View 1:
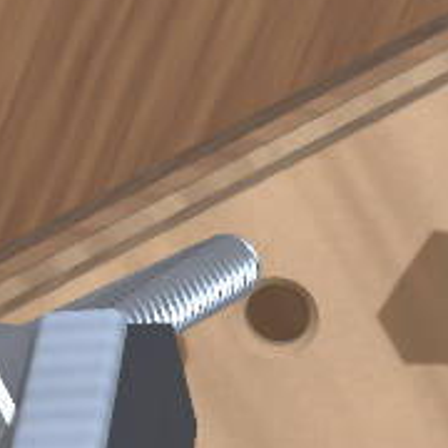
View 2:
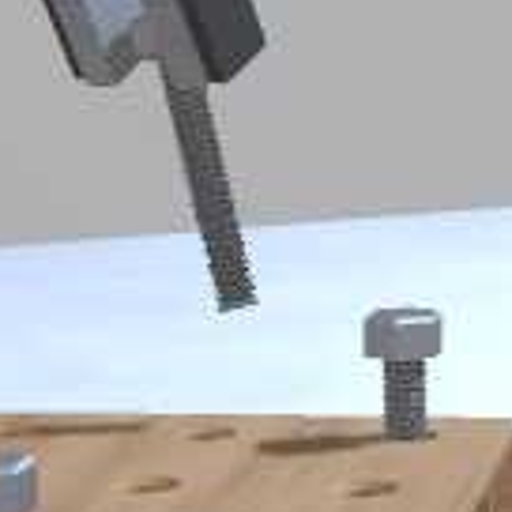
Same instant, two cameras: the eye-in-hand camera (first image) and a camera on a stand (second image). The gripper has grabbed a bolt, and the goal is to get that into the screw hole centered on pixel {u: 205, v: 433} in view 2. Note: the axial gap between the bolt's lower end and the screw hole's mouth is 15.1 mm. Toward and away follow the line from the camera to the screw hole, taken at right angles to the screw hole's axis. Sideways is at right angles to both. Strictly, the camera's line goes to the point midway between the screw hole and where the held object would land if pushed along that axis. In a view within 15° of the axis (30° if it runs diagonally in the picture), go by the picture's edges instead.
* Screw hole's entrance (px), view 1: (275, 318)
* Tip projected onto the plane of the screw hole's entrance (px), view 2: (242, 418)
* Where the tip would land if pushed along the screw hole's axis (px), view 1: (252, 223)
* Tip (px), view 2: (239, 307)
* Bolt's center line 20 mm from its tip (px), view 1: (111, 326)

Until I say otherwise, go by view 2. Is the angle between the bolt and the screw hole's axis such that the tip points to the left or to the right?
Right

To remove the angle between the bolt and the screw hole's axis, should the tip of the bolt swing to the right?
No

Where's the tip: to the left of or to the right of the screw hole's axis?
Right

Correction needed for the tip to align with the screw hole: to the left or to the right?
Left
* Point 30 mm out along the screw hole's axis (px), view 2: (197, 204)
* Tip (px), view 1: (230, 265)
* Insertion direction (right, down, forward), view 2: [0.02, 0.99, 0.11]

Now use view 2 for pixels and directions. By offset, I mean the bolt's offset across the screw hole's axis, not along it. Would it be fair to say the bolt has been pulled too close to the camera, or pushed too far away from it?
pushed

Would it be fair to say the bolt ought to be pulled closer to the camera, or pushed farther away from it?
pulled
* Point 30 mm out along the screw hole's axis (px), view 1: (233, 430)

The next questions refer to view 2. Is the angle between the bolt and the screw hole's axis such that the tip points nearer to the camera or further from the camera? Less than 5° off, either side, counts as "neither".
Nearer

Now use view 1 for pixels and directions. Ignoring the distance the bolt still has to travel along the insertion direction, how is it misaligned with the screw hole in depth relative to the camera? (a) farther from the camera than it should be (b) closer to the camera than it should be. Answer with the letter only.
b
